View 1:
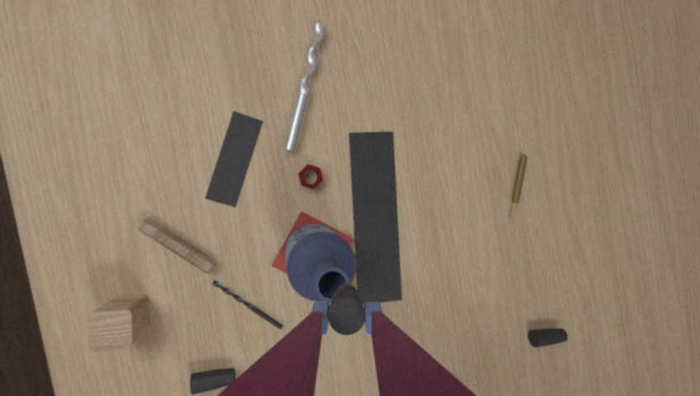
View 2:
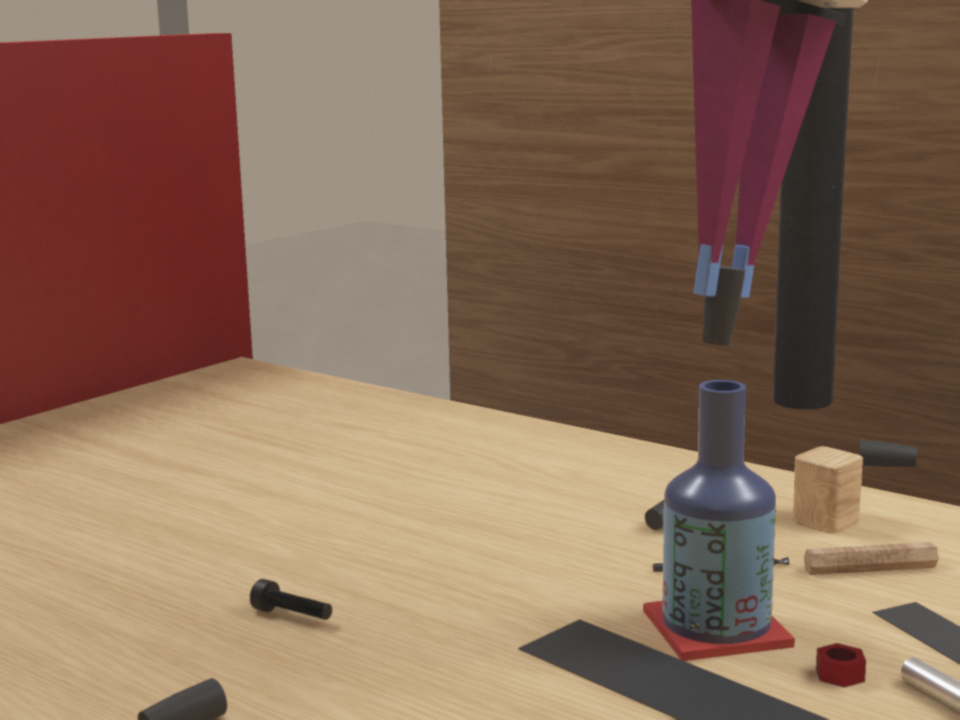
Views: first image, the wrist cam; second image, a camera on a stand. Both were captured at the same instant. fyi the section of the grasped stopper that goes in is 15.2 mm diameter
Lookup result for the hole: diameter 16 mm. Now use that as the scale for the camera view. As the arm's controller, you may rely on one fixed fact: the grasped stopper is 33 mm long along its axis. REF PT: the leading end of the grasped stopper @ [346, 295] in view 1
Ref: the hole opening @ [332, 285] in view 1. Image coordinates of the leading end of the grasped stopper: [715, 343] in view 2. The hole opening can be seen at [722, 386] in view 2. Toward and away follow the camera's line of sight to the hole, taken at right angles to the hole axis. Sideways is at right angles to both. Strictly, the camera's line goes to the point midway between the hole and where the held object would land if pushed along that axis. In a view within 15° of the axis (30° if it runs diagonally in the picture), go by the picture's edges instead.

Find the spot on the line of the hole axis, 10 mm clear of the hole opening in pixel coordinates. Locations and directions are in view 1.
[334, 289]

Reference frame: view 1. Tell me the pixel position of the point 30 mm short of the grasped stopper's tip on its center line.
[346, 314]

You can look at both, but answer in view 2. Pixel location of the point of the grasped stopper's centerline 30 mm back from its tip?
[725, 275]

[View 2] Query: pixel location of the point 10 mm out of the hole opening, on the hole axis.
[723, 364]

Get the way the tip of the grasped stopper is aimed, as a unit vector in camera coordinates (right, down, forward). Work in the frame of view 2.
[-0.12, 0.98, 0.15]

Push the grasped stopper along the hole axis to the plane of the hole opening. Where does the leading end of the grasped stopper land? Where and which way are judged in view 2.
[714, 387]

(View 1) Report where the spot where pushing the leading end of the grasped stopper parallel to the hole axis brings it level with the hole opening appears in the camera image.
[340, 285]

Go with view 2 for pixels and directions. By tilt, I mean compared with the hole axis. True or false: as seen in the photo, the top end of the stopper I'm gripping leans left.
False

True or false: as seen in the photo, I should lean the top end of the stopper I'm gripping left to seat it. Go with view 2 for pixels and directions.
True

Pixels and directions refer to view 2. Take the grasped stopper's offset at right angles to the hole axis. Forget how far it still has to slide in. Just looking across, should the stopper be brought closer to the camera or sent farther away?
farther away

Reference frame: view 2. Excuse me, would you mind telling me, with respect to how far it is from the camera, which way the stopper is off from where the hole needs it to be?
Too near the camera

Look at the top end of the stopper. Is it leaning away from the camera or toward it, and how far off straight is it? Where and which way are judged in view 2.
Away from the camera, 7.7 degrees

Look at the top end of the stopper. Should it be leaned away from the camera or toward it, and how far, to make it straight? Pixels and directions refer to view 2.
Toward the camera, 7.7 degrees

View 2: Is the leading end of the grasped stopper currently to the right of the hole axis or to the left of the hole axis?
left
